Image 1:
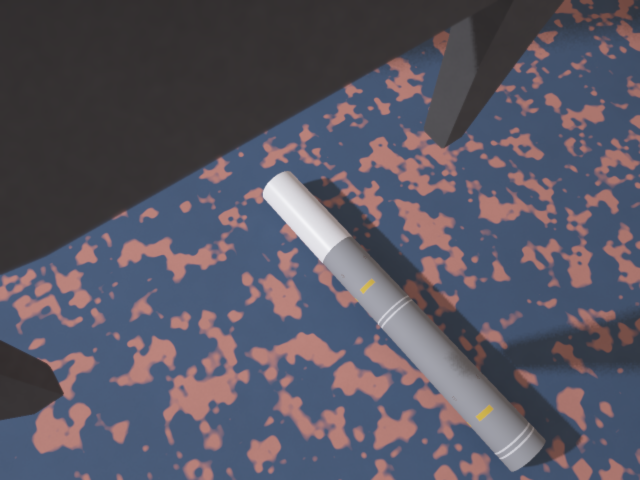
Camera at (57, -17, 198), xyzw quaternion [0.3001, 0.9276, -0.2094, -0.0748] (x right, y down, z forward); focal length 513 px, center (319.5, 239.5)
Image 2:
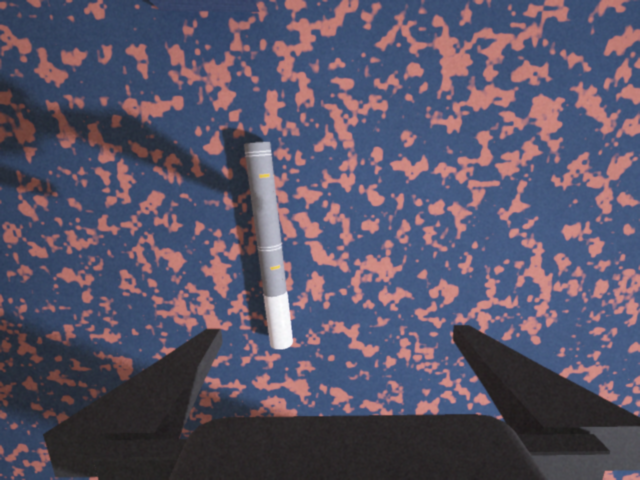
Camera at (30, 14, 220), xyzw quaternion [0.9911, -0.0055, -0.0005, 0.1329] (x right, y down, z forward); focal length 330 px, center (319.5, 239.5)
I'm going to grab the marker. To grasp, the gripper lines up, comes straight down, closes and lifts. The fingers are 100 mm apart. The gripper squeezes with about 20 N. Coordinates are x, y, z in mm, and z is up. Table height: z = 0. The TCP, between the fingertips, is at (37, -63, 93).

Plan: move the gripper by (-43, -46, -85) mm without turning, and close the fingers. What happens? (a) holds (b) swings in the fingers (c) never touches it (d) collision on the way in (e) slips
a

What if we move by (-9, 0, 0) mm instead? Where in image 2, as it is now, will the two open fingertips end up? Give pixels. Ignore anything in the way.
(201, 335) and (432, 332)

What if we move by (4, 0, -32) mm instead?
(247, 302) and (437, 299)
